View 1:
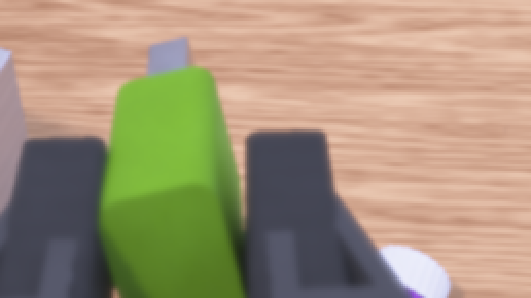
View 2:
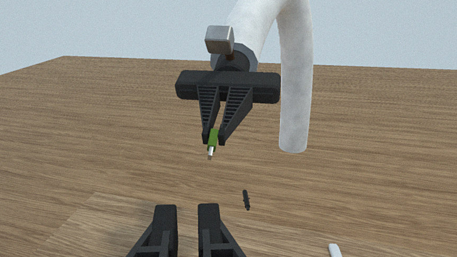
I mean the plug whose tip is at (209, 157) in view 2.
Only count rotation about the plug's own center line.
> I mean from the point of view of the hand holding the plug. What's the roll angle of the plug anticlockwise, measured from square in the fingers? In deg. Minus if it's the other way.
13

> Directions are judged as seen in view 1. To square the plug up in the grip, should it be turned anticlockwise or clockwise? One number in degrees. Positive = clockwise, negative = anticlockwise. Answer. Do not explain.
13

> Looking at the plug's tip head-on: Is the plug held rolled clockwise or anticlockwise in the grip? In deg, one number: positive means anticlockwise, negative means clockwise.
-13

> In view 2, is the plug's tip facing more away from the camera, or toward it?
toward
